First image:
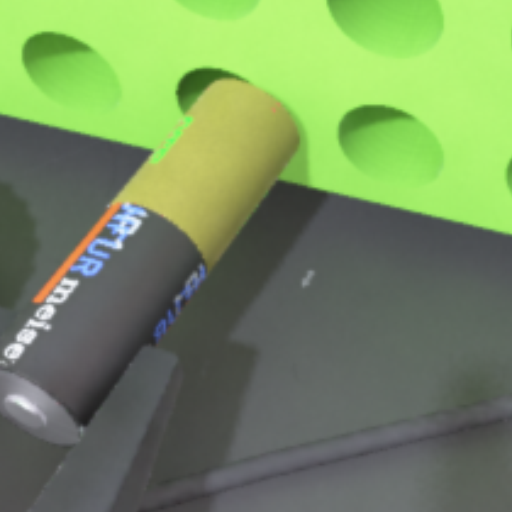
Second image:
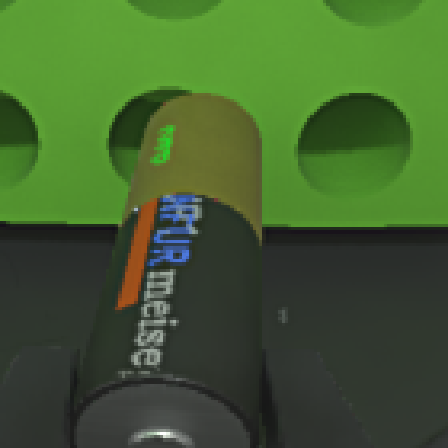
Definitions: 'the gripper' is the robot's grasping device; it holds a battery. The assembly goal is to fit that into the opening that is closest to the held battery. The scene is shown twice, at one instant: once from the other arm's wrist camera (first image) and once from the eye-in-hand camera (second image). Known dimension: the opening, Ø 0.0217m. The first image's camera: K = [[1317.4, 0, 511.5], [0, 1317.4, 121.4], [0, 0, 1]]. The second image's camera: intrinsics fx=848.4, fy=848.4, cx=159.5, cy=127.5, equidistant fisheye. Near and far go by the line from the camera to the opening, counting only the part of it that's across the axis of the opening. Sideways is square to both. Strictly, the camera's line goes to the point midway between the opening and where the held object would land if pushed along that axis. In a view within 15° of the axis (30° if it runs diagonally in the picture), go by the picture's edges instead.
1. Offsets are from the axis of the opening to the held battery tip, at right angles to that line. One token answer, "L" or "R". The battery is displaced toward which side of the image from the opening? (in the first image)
R
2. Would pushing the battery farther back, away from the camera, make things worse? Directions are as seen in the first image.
No
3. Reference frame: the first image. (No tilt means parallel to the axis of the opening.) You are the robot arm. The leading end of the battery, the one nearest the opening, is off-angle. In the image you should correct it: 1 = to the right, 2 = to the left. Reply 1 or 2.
2
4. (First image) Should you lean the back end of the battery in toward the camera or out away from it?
toward
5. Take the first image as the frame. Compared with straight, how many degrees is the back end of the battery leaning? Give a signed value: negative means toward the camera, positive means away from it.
+5°
